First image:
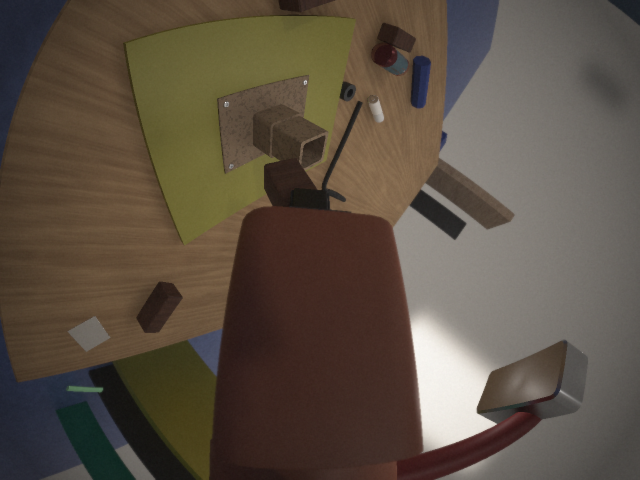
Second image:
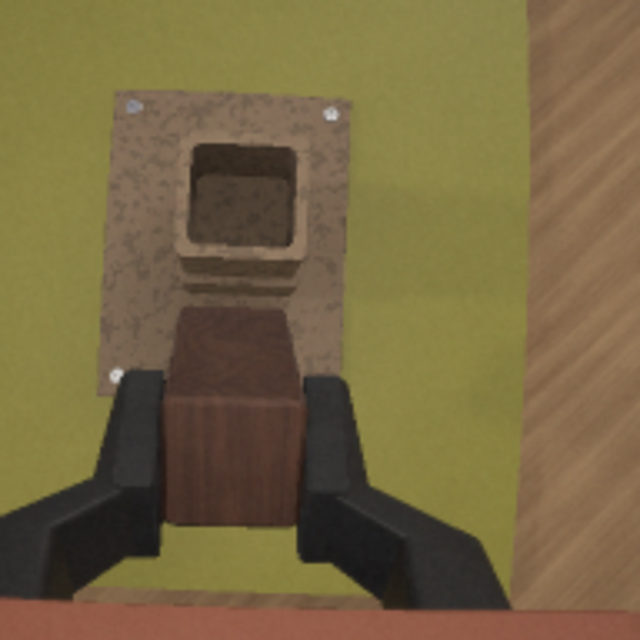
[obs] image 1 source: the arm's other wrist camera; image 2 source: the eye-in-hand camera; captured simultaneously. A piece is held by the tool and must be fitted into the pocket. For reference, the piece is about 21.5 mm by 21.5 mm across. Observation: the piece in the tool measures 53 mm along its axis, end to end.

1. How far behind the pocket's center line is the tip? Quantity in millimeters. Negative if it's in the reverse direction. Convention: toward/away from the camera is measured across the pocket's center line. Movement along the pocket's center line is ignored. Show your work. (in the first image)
The first image: tip at (279, 173), pocket at (313, 152)
The second image: tip at (231, 356), pocket at (242, 194)
Let g be the gap along the axis, d the offset away from the first image's camera, and s the offset downward in the first image
s ≈ 24.2 mm
In the first image it looks -10.6 mm out along the axis: 0.86 g + 0.51 d - 0.04 s = -10.6
In the second image it looks -0.8 mm across the axis (right is positive): 0.71 d + 0.71 s = -0.8
Solving: g = 3.8 mm, d = -25.3 mm
Final answer: -25.3
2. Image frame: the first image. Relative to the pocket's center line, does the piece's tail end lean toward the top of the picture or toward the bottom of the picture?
down
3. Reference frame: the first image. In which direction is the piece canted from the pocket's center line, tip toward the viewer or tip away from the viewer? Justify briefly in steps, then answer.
Tip at (279, 173)
10 mm back along its center line: (285, 183)
If it were straight, that would be at (290, 181)
The difference has a component of 2.1 px toward the viewer
At about 0.87 px/mm, that's 2.1 / 0.87 = 2.4 mm
Its tail end leans asin(2.4 / 10) = 14° that way, so its tip points away from the viewer
Final answer: away
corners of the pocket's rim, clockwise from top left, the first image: (303, 144), (326, 134), (321, 159), (300, 170)
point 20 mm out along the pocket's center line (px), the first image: (334, 166)
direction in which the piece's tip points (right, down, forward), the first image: [-0.44, -0.76, 0.47]
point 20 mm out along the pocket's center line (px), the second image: (243, 170)
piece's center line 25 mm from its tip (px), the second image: (231, 400)
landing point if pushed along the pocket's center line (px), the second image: (231, 357)
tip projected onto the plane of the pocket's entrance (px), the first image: (275, 170)
